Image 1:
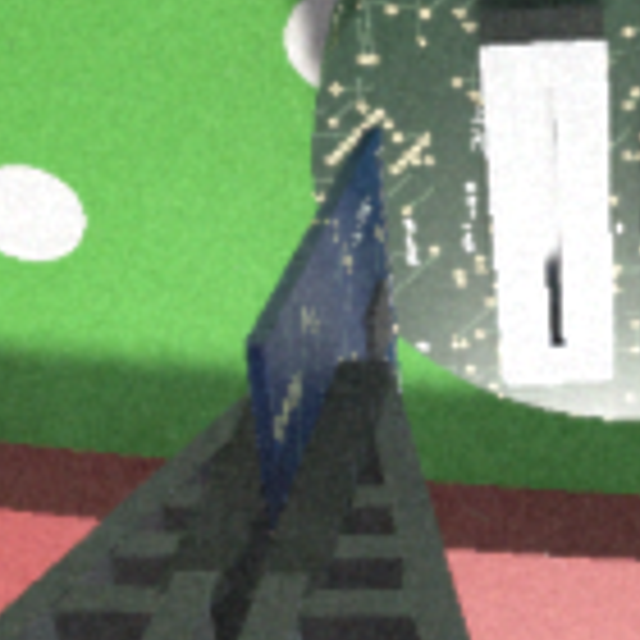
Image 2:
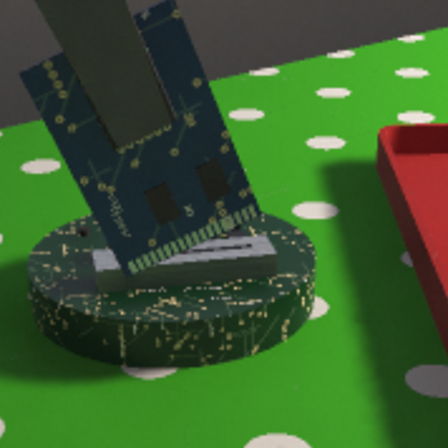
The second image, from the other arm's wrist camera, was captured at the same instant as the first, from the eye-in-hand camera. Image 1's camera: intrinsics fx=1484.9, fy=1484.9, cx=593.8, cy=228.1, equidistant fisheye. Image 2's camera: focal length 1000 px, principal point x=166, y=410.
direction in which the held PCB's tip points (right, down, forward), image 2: [0.39, 0.71, 0.58]
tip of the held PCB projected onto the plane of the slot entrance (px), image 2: x=194, y=280
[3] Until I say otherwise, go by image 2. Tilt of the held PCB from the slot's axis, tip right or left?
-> right
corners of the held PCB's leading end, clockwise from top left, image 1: x=365, y=125, x=380, y=124, x=407, y=452, x=393, y=452
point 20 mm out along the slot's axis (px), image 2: x=181, y=184
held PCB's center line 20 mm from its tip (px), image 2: x=163, y=181
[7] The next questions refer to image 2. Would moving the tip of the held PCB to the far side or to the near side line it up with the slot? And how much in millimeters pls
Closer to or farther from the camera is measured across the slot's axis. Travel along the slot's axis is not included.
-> 18.4 mm to the far side
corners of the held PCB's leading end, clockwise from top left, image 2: x=125, y=275, x=260, y=212, x=262, y=215, x=126, y=278
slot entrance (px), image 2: x=183, y=252
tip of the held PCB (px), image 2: x=193, y=245
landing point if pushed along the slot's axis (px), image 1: x=390, y=236
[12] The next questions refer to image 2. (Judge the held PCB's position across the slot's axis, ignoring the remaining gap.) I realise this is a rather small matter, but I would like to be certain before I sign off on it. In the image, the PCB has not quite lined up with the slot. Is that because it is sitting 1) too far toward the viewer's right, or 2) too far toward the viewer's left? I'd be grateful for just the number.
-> 1
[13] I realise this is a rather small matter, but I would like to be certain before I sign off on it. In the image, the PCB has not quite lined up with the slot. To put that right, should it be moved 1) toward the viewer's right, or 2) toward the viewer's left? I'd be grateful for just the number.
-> 2
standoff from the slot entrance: 10.0 mm
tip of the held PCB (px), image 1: x=386, y=295
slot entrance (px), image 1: x=551, y=228
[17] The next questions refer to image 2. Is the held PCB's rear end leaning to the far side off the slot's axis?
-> no
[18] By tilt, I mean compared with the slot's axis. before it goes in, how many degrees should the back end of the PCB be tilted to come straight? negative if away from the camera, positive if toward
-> -6°
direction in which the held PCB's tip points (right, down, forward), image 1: [0.00, -0.32, 0.95]
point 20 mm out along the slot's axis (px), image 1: x=559, y=351
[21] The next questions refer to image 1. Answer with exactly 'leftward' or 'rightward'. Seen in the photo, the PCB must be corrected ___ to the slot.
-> rightward
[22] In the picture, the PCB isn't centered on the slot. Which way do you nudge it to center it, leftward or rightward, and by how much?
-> Rightward, 18.6 mm
